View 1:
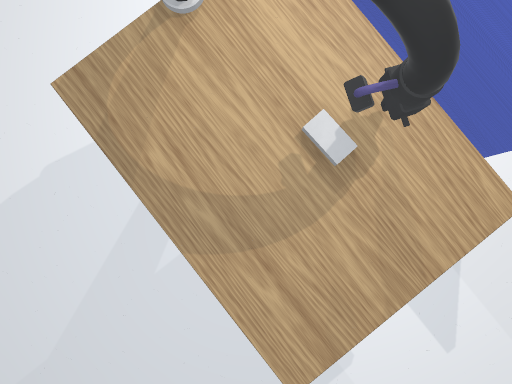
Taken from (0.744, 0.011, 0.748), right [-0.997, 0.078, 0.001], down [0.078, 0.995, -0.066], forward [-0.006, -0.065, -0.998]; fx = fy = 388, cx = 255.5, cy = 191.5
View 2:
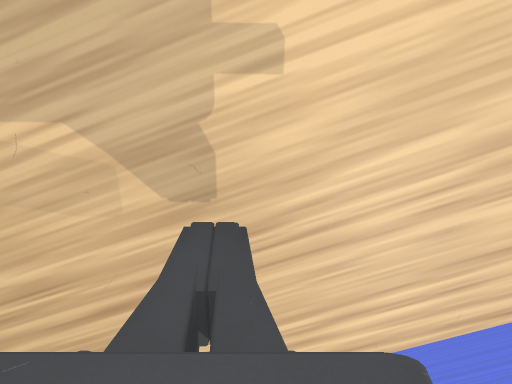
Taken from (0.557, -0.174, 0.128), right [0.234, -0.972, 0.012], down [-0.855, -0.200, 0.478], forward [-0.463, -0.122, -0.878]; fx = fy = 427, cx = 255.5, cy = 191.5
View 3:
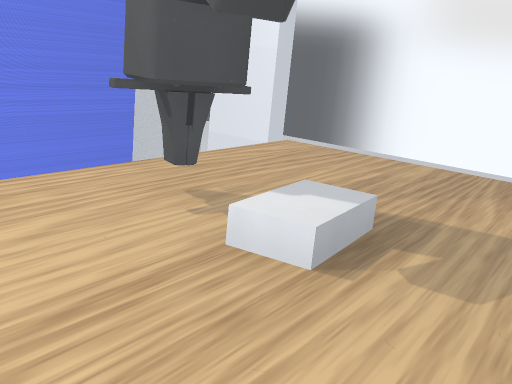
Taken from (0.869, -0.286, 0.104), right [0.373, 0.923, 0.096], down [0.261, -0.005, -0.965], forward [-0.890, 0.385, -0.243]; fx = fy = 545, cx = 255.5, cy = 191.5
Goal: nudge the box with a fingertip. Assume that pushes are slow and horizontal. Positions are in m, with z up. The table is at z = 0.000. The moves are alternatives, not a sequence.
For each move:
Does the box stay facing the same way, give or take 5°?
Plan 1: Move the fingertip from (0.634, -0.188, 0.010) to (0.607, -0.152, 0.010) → Yes
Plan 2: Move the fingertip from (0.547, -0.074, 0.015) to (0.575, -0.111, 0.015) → Yes
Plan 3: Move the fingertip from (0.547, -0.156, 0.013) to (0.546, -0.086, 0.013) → No
